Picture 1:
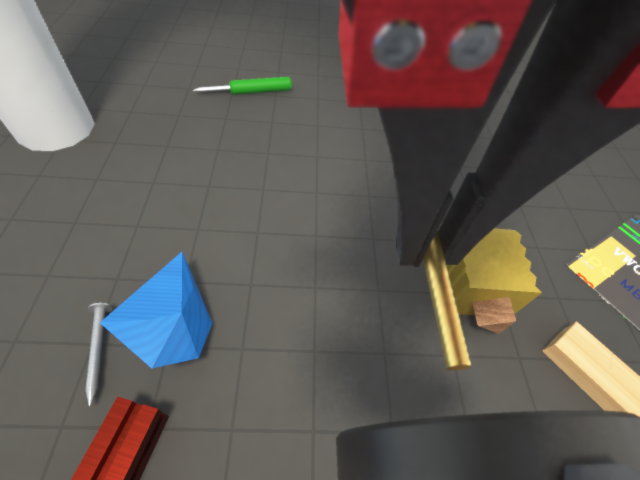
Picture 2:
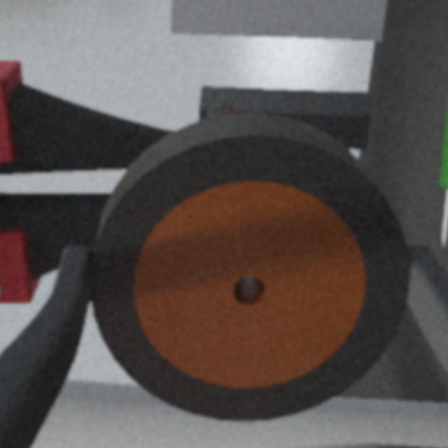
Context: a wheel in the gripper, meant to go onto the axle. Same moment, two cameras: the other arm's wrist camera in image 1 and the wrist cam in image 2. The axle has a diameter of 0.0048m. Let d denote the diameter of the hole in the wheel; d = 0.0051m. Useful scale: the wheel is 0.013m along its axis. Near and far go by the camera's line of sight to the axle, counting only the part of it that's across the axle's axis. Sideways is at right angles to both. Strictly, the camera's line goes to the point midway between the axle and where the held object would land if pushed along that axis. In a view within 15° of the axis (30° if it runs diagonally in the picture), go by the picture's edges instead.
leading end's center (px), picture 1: (472, 428)
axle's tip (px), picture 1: (458, 367)
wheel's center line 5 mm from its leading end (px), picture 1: (479, 460)
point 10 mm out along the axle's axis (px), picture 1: (471, 423)
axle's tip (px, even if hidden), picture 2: (239, 231)
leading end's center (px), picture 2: (243, 255)
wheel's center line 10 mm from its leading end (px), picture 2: (247, 281)
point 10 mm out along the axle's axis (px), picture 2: (243, 253)
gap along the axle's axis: 11 mm
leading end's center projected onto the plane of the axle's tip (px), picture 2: (239, 231)
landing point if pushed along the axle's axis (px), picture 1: (458, 367)
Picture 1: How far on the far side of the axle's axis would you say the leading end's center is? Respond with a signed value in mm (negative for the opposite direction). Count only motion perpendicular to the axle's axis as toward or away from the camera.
0
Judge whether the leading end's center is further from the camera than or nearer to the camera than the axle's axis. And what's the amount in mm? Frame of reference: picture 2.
0 mm
